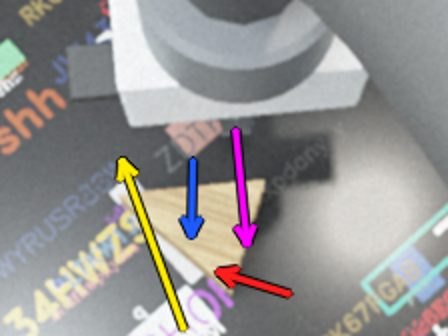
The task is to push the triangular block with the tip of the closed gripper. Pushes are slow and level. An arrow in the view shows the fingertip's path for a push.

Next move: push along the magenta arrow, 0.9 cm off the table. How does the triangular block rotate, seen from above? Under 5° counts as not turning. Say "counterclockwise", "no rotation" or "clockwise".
clockwise

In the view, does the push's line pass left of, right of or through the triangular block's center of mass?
Right of it

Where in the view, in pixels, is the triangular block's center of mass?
[204, 226]

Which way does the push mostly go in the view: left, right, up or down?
down

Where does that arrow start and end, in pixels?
From [235, 130] to [246, 243]
